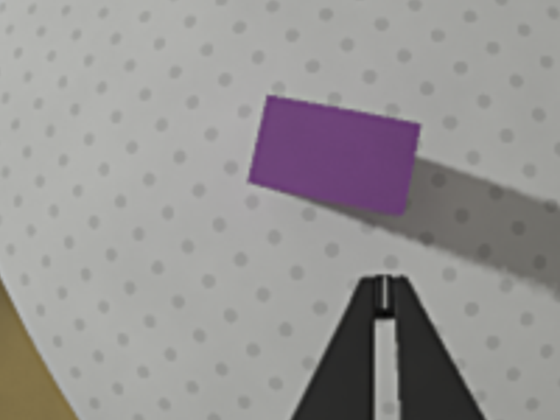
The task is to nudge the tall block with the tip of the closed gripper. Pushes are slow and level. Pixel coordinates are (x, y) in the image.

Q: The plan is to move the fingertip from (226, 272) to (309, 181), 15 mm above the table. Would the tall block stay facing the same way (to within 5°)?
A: No
